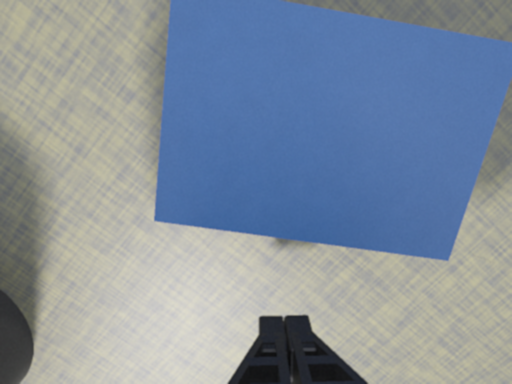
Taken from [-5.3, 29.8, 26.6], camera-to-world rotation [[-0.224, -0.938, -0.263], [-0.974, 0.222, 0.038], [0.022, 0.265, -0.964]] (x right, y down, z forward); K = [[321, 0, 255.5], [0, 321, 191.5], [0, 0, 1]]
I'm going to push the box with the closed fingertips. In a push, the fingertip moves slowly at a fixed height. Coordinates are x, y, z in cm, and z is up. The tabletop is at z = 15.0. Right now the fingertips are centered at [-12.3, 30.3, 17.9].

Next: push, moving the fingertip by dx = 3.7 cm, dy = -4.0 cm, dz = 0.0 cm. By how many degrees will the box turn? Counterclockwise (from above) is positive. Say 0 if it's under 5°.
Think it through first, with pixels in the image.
The push goes from [283, 330] to [393, 194].
In the image, it goes mostly up.
The center of mass is at [314, 132]. Projected to the push's height, it's at [323, 136].
The push's line passes right of the center of mass.
Pushing up, right of the center of mass, turns it counterclockwise.
Answer: 25
